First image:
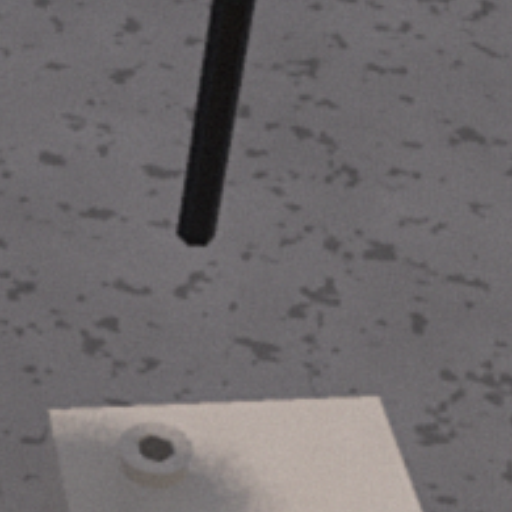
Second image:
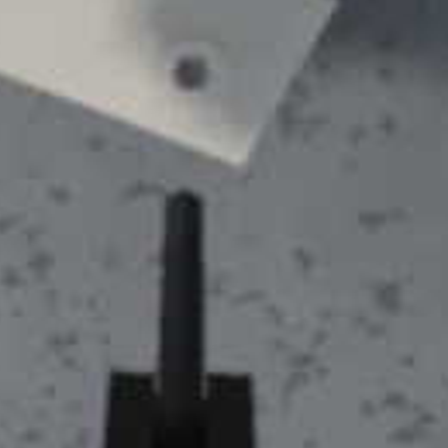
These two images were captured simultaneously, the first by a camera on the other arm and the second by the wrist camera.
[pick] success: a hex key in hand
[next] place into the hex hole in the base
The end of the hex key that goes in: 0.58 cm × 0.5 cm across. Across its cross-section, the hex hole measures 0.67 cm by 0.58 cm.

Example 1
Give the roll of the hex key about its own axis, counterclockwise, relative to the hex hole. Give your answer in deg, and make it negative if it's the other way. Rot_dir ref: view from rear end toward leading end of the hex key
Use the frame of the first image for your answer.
24
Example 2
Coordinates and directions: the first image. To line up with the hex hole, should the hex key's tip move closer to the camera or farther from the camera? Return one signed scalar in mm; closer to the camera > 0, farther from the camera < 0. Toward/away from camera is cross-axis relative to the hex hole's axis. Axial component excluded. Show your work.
The first image: leading end at [195, 237], hex hole at [156, 447]
The second image: leading end at [184, 205], hex hole at [191, 74]
Let g be the gap along the axis, d the offset away from the first image's camera, and s the offset to the right in the first image
s ≈ 0.8 mm
In the first image it looks 31.3 mm out along the axis: 0.74 g + 0.67 d = 31.3
In the second image it looks -0.8 mm across the axis (right is positive): -0.65 d - 0.76 s = -0.8
Solving: g = 42.0 mm, d = 0.3 mm
Answer: 0.3
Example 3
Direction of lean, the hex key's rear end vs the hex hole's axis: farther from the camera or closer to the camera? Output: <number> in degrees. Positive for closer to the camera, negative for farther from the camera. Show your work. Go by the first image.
Leading end at [195, 237]
30 mm back along its center line: [225, 52]
If it were straight, that would be at [225, 52]
The difference has a component of 0.0 px closer to the camera
At about 3.97 px/mm, that's 0.0 / 3.97 = 0.0 mm
Its rear end leans asin(0.0 / 30) = 0° that way
Answer: 0
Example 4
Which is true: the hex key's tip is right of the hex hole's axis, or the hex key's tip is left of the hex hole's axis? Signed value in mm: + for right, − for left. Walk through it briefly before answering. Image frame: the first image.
Leading end at [195, 237], hex hole at [156, 447]
Gap along the axis ≈ 42.0 mm
Pushed straight in, it lands at [161, 447]
Its miss has a component of 5.1 px right
Scale that way ≈ 6.0 px/mm
Offset = 5.1 / 6.0 = 0.8 mm
Answer: 0.8
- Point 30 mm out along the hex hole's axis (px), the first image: [179, 302]
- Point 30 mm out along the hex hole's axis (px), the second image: [190, 163]
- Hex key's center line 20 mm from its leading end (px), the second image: [182, 296]
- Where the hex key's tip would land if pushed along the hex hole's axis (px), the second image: [187, 72]
